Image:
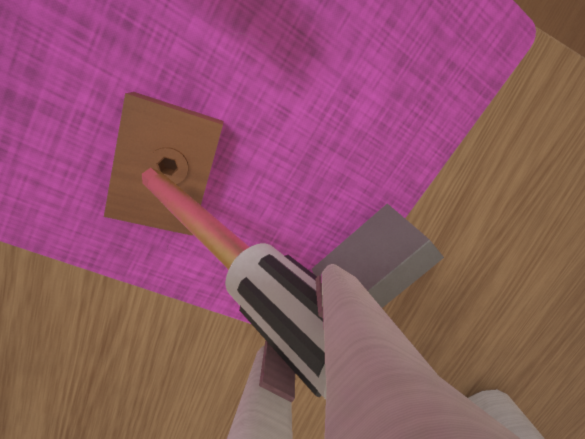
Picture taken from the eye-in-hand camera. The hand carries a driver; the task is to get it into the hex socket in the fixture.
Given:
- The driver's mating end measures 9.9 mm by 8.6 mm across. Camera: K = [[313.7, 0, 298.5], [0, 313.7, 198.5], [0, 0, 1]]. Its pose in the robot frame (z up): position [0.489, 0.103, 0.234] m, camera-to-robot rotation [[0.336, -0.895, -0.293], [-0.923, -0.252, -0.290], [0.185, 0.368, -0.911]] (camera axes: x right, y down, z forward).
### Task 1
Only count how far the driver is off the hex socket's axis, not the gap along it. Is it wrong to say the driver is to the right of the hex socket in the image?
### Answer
Yes

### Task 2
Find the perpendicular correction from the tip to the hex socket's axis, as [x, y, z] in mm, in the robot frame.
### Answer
[0.1, -3.9, 0.0]

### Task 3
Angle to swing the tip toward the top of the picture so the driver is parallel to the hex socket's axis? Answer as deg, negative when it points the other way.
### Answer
-7.0

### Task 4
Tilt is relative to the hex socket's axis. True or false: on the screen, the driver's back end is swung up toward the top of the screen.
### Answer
False

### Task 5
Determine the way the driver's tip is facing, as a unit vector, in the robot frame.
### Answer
[-0.06, 0.53, -0.84]

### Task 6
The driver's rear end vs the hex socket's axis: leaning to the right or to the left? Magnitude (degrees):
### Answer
31.4 degrees right

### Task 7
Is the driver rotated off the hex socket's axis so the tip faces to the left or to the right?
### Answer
Left

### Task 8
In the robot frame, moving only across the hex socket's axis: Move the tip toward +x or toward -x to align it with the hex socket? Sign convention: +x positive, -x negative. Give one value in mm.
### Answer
0

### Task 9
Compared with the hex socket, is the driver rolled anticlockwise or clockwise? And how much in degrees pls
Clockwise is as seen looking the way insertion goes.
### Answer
14.9 degrees clockwise

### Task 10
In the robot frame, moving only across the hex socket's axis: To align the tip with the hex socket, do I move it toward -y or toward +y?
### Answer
-y

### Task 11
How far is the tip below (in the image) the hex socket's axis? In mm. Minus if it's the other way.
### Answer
-1

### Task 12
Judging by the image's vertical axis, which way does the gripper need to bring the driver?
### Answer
Down

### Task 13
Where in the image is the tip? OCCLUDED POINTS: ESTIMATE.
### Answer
[151, 176]

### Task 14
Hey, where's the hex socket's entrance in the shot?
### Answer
[167, 167]

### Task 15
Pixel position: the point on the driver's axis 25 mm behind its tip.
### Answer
[172, 196]

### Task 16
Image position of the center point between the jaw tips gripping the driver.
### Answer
[305, 316]

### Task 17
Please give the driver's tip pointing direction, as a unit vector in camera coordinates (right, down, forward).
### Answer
[-0.67, -0.39, 0.63]

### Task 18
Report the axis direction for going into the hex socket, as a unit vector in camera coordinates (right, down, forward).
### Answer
[-0.19, -0.37, 0.91]

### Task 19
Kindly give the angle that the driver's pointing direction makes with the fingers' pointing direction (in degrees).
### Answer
43.7

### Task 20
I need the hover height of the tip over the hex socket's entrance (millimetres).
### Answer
21

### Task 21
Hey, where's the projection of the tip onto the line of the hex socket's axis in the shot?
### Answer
[159, 178]

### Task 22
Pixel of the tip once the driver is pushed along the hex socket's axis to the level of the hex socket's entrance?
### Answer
[160, 165]
